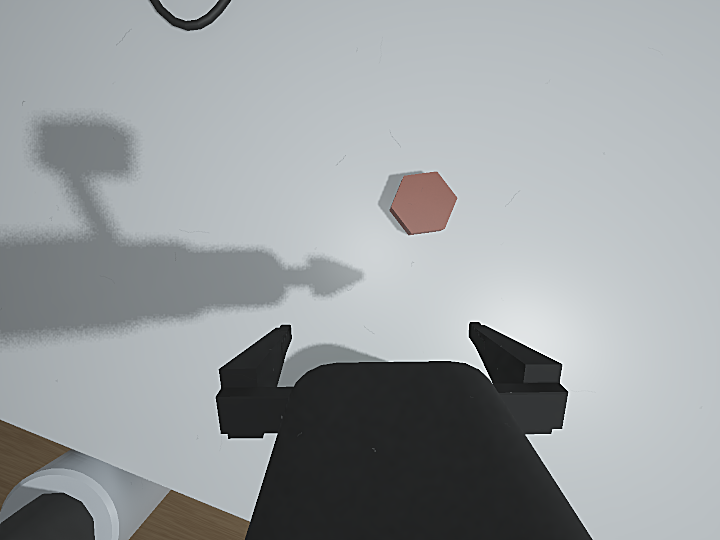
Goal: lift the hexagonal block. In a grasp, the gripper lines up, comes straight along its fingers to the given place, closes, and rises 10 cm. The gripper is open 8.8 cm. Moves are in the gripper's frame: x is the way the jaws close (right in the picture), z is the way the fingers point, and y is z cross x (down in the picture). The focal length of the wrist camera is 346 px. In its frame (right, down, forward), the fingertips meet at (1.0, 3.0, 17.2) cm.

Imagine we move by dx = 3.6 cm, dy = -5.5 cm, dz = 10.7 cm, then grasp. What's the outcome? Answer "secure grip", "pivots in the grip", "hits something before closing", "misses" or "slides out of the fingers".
secure grip

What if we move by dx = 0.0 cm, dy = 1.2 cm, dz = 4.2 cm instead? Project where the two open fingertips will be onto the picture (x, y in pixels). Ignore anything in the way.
(305, 320) and (446, 318)

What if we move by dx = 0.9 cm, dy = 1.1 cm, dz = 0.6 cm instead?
(311, 345) and (480, 343)

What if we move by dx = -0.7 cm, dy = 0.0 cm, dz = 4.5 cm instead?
(293, 300) and (434, 298)

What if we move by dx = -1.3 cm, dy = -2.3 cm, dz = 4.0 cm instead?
(279, 267) and (428, 265)

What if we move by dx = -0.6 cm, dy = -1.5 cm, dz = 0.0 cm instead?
(276, 304) and (457, 302)

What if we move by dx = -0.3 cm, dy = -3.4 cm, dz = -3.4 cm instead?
(260, 287) and (493, 284)

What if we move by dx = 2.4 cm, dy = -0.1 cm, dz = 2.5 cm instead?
(342, 310) and (497, 307)

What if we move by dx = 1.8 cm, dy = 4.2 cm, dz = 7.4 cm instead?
(338, 339) and (457, 337)
